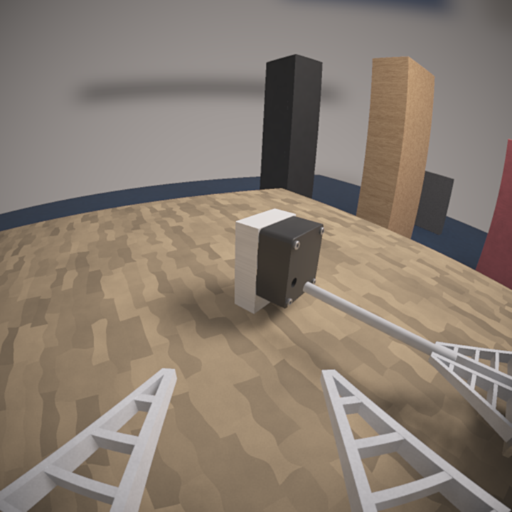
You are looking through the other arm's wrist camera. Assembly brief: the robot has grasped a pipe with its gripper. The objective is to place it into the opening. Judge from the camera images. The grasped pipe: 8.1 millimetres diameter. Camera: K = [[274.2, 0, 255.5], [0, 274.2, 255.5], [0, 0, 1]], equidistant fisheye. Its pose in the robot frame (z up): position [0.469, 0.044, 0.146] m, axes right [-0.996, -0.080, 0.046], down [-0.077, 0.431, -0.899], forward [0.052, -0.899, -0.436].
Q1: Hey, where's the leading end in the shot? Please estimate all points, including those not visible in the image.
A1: [306, 286]
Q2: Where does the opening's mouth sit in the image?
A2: [293, 282]
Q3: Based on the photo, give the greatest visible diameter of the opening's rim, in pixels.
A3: 11
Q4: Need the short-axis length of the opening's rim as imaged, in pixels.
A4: 4
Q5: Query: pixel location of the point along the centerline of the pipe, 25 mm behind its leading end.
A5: [334, 301]
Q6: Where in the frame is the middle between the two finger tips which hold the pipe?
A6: [432, 351]
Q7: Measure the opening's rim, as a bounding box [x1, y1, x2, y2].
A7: [291, 277, 296, 287]
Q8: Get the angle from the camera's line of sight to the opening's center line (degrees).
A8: 66
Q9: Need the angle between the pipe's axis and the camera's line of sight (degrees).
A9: 65
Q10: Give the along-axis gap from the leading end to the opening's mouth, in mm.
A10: 10.3
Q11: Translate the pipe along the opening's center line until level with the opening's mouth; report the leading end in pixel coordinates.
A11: [294, 282]
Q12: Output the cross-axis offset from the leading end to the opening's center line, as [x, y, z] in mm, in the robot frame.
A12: [0.5, 0.8, 0.0]
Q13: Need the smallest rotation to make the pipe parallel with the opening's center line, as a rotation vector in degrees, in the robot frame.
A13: [1, 1, 6]
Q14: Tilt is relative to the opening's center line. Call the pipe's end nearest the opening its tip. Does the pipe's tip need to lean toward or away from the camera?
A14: It needs to lean toward the camera.
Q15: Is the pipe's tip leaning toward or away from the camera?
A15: It's leaning away from the camera.
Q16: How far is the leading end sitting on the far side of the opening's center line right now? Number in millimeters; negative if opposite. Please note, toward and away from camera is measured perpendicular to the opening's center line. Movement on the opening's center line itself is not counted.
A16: 0.8
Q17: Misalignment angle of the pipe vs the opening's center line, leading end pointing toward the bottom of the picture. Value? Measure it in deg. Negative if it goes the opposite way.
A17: -4
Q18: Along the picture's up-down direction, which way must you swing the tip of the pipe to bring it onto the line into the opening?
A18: Downward
